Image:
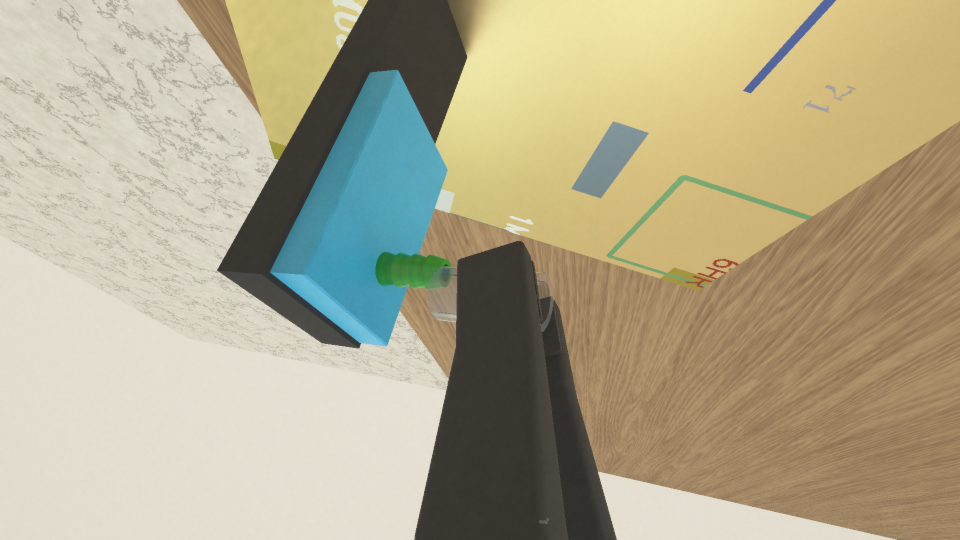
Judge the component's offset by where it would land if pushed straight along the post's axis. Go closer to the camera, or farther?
Farther.
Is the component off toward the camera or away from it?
toward
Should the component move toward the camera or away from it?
away
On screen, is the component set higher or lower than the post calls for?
lower
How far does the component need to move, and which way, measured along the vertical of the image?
5.4 mm toward the top
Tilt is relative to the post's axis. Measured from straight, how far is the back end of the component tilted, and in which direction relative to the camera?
9°, toward the camera
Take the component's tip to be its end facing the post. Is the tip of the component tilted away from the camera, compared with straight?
Yes
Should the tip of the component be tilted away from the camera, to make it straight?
No
